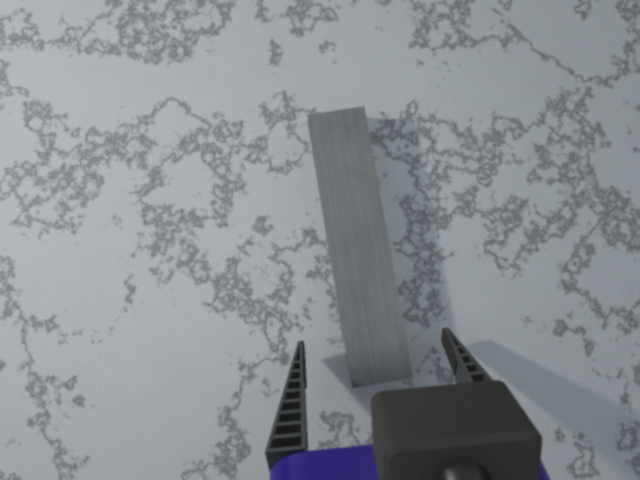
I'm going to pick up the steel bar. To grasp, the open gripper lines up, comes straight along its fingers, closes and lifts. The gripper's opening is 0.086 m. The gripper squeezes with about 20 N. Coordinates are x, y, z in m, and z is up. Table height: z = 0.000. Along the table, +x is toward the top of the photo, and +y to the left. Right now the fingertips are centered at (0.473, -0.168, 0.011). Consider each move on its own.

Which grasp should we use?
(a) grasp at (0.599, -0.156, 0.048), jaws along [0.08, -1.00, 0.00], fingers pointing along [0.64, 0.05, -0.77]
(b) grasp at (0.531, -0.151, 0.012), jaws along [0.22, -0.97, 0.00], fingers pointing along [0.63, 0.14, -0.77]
(b)

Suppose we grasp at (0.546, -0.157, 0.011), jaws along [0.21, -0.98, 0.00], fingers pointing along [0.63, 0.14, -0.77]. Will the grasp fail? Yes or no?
No

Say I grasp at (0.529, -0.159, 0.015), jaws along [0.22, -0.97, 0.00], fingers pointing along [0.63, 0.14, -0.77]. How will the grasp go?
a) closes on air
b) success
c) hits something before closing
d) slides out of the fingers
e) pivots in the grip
b
